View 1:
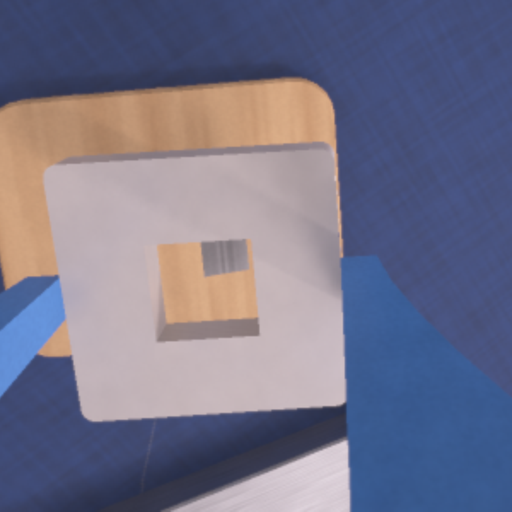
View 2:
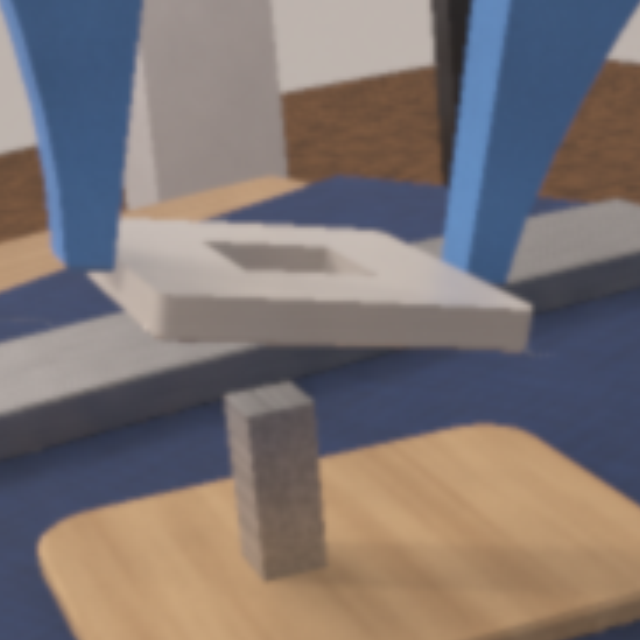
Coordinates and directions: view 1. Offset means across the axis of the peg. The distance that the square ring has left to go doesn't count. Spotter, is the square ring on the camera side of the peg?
Yes

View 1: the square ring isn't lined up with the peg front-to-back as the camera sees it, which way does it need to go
back, away from the camera

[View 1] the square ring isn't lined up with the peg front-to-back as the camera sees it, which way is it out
forward, toward the camera

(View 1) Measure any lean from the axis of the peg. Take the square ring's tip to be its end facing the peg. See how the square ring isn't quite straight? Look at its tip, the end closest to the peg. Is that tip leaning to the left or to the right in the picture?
Right

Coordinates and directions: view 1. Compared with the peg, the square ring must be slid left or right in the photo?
Right
